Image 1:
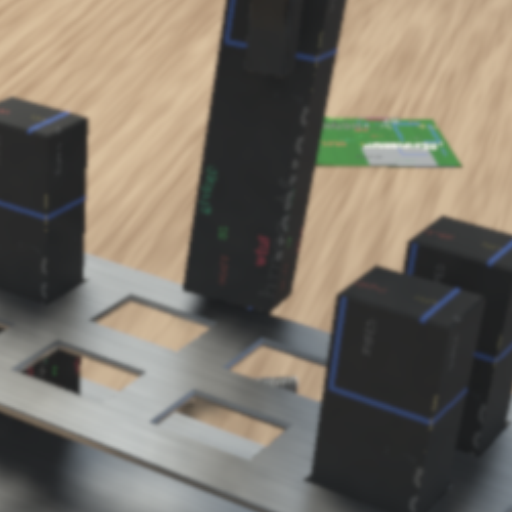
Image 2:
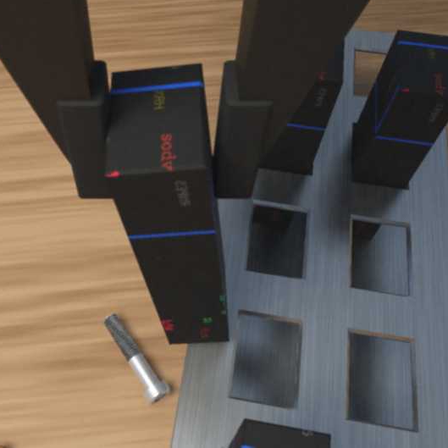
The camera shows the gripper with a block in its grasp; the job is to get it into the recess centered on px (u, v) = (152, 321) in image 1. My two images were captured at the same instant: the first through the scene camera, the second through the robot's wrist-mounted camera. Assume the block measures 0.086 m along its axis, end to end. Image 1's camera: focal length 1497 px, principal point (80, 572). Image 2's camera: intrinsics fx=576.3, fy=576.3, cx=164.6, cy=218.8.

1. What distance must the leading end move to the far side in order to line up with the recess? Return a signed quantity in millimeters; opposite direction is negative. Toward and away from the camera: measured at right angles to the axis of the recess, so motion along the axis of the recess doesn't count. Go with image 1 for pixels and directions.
-14

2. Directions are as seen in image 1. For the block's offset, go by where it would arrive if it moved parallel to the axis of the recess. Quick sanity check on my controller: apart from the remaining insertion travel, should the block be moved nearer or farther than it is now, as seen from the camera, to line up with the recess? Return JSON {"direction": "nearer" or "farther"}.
{"direction": "nearer"}

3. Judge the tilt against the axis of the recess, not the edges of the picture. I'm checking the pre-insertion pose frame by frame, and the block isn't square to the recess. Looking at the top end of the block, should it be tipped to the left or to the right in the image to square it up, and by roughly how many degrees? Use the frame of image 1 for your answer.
To the left, about 4°

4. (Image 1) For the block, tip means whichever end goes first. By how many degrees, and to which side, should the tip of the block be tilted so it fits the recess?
4° to the right

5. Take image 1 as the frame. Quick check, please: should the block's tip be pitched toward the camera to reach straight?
No

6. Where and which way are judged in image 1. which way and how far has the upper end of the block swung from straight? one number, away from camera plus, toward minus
+7°

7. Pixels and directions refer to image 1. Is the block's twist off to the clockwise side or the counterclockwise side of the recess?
counterclockwise

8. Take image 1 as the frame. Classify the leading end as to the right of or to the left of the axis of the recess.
Right

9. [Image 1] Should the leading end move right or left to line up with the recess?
Left
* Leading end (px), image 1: (236, 294)
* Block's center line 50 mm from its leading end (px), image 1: (268, 105)
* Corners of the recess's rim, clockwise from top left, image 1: (92, 320), (131, 295), (213, 323), (175, 349)
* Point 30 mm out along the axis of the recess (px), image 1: (159, 213)
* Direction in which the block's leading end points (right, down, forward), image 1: [-0.11, 0.86, 0.50]
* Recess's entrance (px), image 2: (266, 357)
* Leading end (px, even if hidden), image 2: (198, 304)
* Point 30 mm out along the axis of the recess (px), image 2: (284, 322)
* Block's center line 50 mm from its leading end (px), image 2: (178, 219)
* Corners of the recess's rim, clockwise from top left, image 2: (240, 312), (300, 322), (294, 407), (230, 395)
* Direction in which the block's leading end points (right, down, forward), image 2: [0.14, 0.52, 0.84]
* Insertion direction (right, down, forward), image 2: [0.00, 0.51, 0.86]
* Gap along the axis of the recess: 3 mm
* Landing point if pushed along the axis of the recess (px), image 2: (197, 307)
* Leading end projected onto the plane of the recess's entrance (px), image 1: (235, 304)
